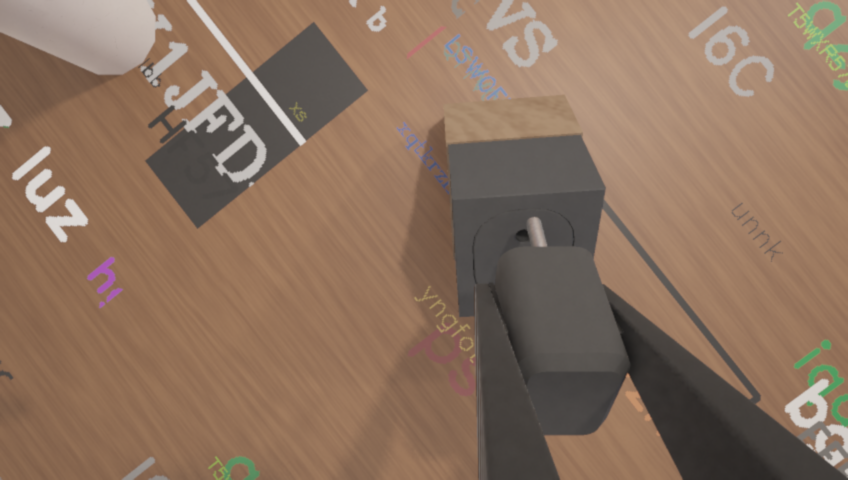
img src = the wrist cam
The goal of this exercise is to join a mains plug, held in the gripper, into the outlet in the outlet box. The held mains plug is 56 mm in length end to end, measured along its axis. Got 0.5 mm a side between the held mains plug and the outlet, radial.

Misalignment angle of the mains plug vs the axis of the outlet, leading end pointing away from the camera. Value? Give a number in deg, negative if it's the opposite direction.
-2
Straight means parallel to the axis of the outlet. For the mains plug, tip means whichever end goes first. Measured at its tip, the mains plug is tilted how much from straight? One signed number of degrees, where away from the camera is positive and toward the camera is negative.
-2°
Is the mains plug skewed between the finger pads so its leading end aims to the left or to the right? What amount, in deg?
0°
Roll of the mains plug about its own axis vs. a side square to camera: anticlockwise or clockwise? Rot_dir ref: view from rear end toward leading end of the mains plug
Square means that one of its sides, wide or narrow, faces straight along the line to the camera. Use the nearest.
clockwise
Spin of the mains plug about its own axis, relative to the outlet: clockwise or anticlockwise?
clockwise
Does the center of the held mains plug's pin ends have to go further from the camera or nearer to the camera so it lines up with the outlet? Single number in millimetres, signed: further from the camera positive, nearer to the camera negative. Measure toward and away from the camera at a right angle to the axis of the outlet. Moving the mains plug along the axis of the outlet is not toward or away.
+11
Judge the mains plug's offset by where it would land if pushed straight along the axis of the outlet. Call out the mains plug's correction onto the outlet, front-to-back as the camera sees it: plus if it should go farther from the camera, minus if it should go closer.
+11 mm
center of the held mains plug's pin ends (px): [528, 244]
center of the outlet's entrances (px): [522, 258]
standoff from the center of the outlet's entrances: 6 mm
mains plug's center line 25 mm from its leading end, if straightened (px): [542, 303]
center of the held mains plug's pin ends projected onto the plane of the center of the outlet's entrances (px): [525, 232]
